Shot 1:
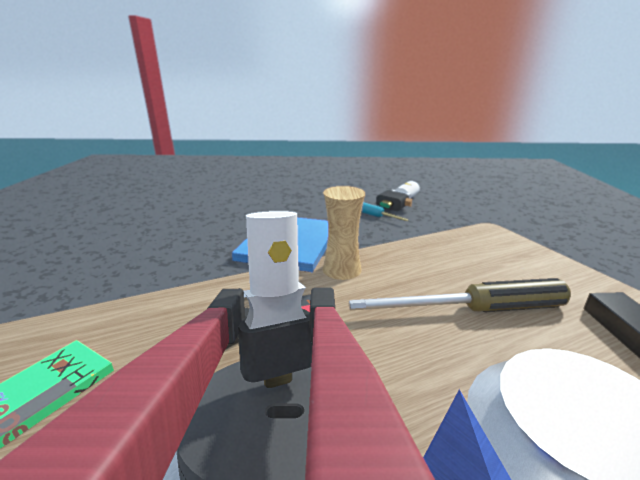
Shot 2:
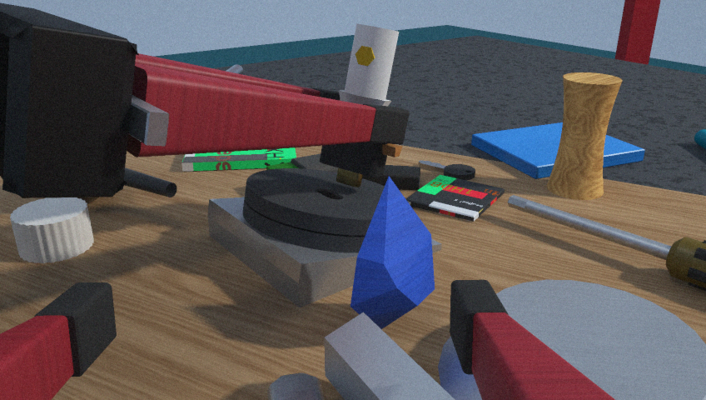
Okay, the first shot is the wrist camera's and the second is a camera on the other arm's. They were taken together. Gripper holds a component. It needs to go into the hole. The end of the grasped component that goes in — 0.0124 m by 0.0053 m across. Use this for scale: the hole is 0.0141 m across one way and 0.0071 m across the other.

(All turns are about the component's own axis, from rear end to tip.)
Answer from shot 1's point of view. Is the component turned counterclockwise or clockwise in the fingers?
counterclockwise

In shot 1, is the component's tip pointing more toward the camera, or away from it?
away

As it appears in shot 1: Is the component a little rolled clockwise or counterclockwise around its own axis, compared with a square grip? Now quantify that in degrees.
26 degrees counterclockwise

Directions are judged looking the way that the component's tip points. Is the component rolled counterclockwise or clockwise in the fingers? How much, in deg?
26 degrees counterclockwise
